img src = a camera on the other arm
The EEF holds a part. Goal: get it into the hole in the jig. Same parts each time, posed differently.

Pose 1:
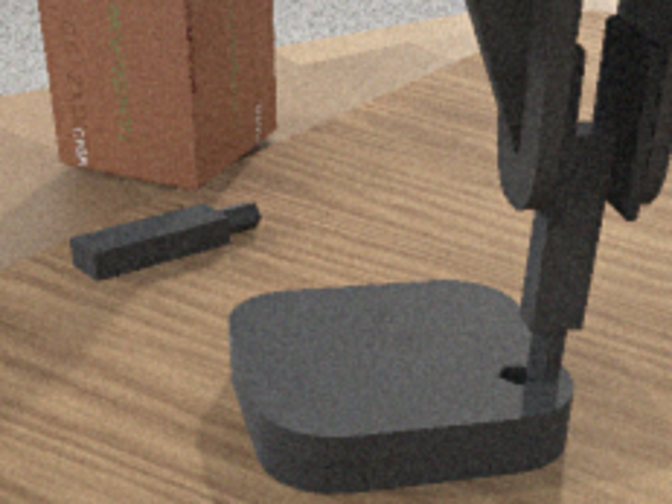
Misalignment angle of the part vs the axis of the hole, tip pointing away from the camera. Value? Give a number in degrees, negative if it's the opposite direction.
-1

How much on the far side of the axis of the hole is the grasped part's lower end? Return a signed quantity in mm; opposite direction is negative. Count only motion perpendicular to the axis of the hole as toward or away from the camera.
0.6

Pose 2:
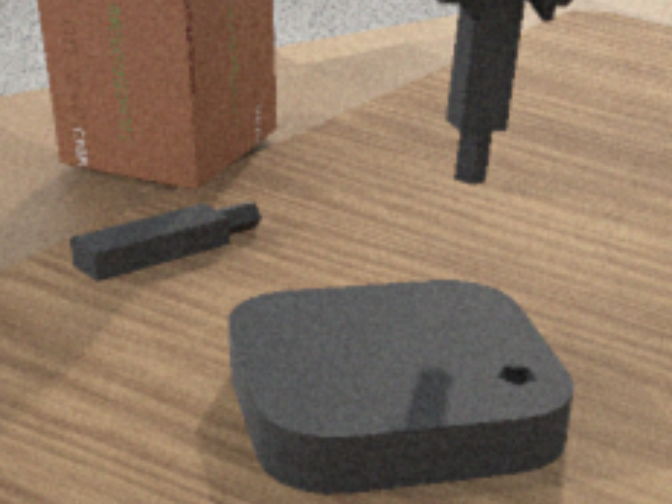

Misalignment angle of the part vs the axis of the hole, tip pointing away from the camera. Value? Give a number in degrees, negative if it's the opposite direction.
-1

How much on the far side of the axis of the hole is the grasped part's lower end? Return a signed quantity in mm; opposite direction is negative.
33.1

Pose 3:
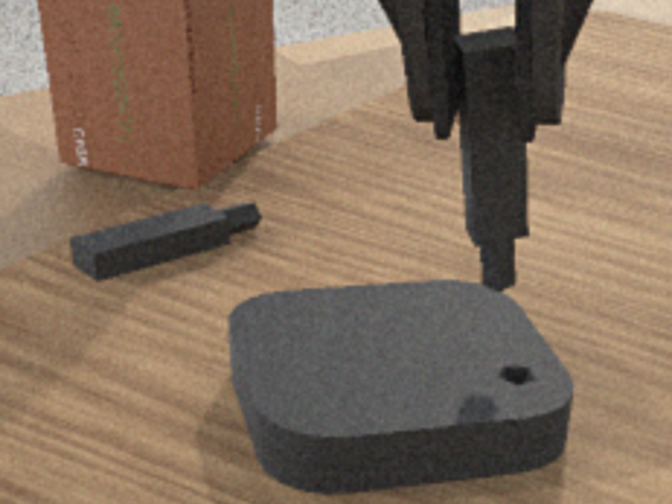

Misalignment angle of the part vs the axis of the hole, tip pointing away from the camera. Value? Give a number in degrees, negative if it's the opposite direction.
9

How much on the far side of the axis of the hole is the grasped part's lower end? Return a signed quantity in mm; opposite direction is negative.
10.7

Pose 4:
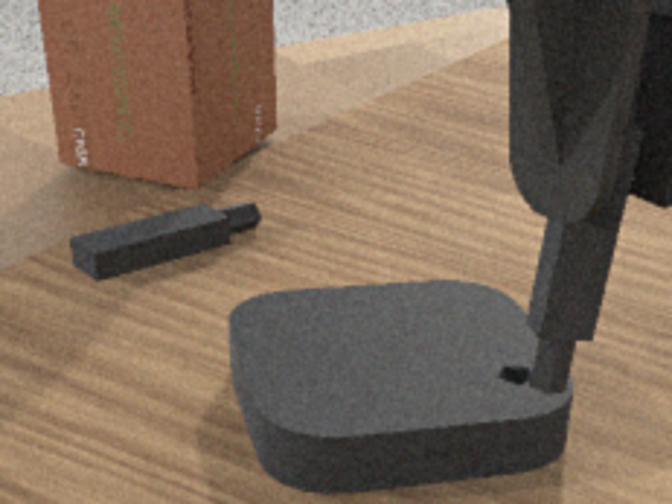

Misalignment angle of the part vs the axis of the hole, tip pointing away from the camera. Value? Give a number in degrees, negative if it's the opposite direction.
-4

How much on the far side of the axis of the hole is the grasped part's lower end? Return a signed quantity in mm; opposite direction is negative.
-11.7

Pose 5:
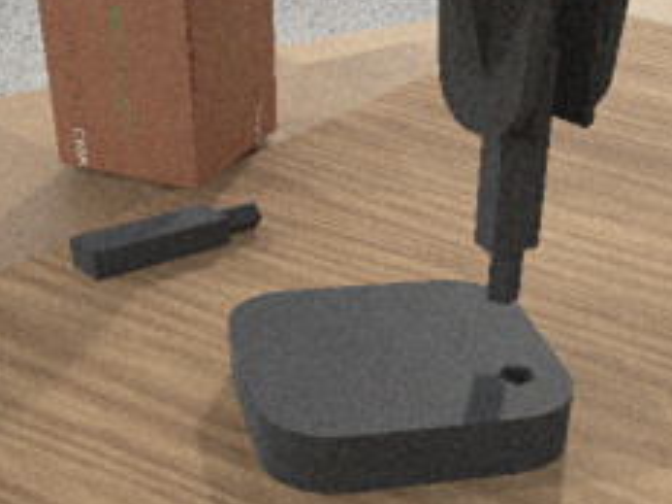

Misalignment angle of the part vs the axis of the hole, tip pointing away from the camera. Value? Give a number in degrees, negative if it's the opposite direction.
0

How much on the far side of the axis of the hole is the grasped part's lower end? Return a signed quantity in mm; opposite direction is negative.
11.3

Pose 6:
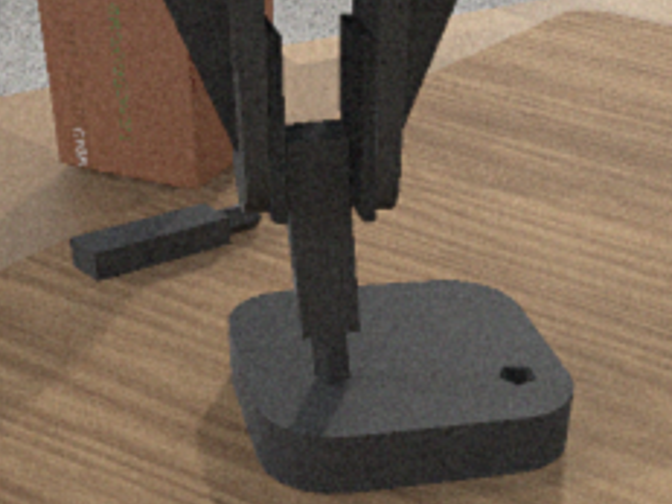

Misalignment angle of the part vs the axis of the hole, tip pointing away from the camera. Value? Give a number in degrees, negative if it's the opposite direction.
7

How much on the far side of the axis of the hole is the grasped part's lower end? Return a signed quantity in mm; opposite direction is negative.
-4.7
